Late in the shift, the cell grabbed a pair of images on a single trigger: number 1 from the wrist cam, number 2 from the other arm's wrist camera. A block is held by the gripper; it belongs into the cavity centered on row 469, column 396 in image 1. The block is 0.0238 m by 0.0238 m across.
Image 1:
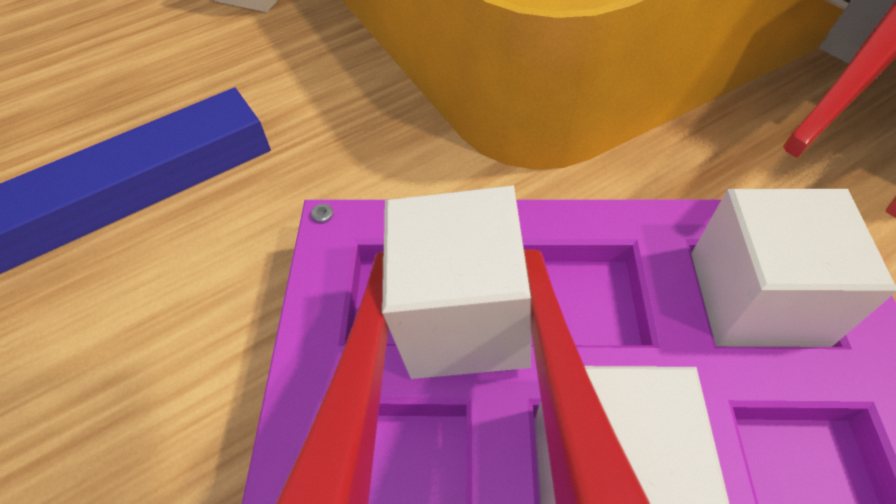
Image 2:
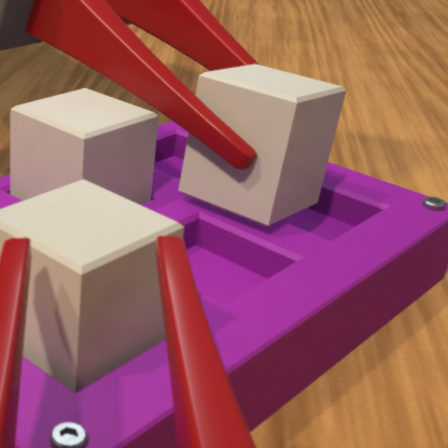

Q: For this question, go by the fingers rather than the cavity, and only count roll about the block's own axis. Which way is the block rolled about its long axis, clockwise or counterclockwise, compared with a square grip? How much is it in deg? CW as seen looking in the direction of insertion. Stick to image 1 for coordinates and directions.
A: 3° counterclockwise
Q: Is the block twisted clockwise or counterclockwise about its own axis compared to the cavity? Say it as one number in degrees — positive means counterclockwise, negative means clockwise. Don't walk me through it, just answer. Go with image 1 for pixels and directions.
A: 4
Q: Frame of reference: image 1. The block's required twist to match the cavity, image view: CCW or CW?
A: CW
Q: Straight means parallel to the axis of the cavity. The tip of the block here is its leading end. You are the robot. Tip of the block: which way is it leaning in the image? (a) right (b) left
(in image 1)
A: a
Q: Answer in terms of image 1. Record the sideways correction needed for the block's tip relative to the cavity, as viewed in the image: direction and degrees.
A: Left, 6°
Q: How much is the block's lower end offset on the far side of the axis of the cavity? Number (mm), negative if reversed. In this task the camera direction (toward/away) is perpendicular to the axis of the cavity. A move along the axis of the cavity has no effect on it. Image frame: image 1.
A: 27.8
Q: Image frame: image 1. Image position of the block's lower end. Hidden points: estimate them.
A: [467, 322]
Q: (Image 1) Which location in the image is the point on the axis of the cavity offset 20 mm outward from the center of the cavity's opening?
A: [384, 435]
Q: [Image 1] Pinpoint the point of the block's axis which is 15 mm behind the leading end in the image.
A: [459, 284]
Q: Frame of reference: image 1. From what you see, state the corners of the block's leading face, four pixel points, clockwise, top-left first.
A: [414, 282], [513, 272], [526, 366], [415, 376]
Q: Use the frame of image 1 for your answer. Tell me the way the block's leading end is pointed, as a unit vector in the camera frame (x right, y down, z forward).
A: [0.12, 0.57, 0.81]
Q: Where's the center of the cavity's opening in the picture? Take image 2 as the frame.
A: [183, 153]
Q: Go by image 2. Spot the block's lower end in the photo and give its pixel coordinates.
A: [247, 199]
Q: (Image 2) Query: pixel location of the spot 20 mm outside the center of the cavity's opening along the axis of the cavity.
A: [191, 81]
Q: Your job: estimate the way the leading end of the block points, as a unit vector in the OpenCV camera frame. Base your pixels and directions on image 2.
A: [-0.11, 0.90, 0.41]
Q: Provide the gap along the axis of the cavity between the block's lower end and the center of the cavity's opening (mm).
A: 1.3
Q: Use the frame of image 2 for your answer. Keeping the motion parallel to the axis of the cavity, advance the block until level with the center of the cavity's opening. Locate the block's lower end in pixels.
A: [247, 204]
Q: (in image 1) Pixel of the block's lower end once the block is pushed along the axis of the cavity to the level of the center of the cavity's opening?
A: [467, 325]
